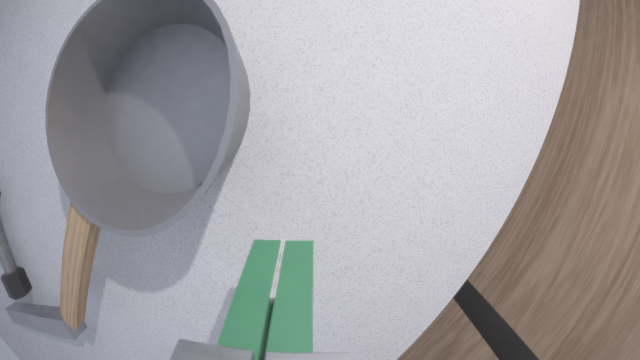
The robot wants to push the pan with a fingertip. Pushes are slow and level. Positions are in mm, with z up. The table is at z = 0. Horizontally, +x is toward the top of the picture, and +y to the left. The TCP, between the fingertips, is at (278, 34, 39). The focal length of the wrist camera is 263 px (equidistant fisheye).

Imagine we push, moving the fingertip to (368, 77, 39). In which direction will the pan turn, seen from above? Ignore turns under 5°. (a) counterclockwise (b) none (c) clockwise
a

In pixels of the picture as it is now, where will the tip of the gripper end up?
(194, 76)

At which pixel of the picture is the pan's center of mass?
(140, 120)

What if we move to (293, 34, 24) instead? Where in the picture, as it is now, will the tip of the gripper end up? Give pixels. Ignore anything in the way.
(286, 218)

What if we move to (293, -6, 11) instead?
(355, 210)
